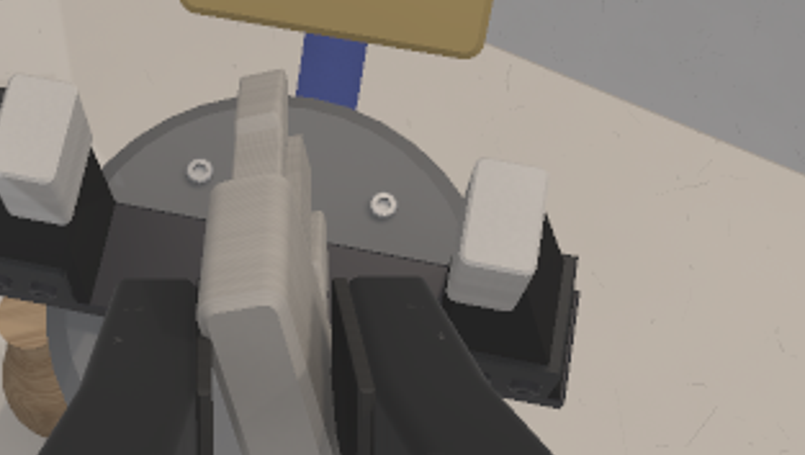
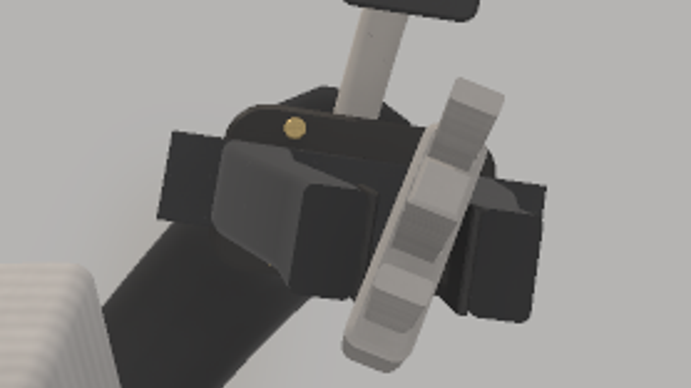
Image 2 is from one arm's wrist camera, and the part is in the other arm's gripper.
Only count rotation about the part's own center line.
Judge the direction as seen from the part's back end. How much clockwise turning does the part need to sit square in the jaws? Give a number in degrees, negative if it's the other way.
14.5
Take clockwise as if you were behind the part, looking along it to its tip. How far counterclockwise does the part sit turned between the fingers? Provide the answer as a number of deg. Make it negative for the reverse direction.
14.5
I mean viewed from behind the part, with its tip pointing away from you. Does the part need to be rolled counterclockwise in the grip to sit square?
no
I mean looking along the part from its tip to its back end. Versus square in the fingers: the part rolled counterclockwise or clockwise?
clockwise
